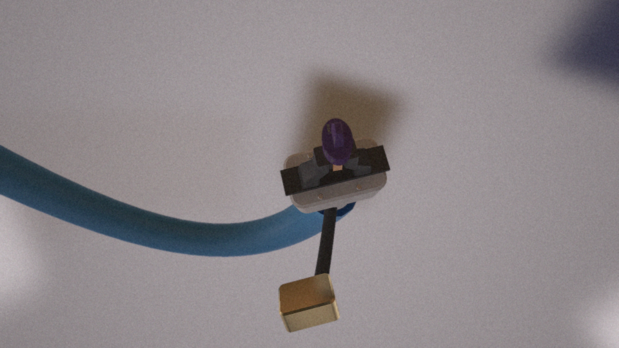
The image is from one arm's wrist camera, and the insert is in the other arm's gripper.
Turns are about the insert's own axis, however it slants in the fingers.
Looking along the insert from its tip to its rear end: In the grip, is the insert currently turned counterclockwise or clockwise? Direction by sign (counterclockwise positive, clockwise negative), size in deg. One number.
-5
